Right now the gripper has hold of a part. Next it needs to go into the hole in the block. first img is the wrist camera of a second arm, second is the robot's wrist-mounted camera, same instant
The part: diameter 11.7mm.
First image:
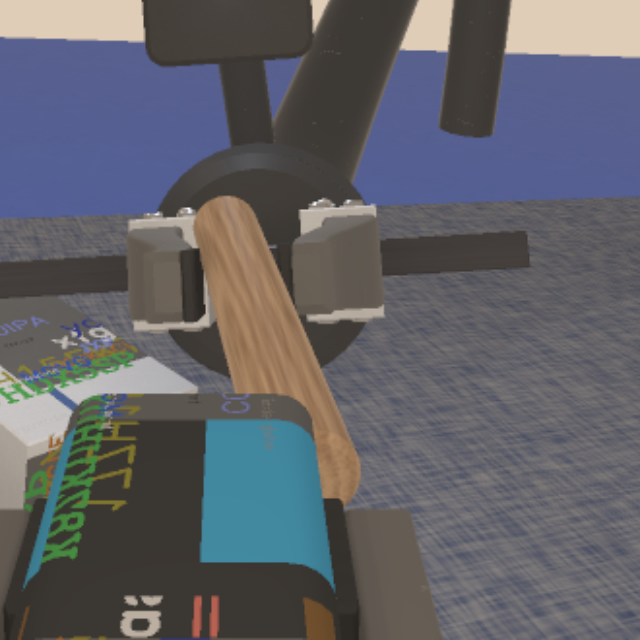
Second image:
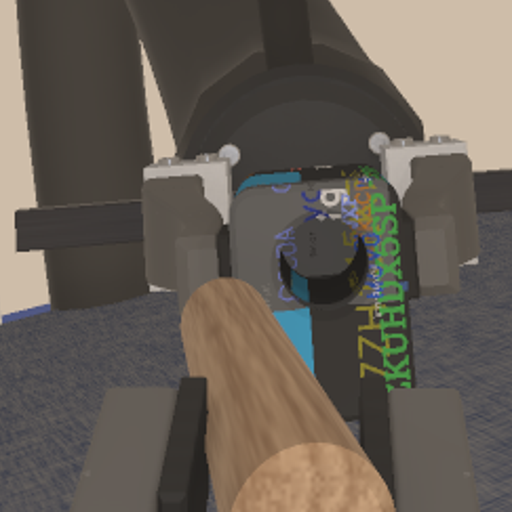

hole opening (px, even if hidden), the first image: (184, 488)
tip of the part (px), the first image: (312, 482)
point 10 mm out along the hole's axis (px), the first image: (188, 433)
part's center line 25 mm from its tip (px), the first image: (274, 370)
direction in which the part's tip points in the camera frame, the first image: [0.13, 0.22, -0.97]
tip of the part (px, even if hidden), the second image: (224, 322)
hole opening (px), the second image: (324, 265)
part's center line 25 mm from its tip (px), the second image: (241, 363)
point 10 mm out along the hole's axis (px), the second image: (326, 276)
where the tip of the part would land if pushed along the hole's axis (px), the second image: (227, 310)
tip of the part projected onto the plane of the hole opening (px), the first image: (318, 530)
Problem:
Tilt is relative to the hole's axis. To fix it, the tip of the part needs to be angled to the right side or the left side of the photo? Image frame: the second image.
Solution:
It needs to be angled to the right side.
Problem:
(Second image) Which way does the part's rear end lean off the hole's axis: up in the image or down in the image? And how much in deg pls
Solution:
1 degree up
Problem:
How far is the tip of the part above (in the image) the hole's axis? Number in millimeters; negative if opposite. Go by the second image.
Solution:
-6.0
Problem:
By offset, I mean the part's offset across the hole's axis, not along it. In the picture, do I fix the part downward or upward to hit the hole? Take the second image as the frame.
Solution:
Fix it upward in the picture.
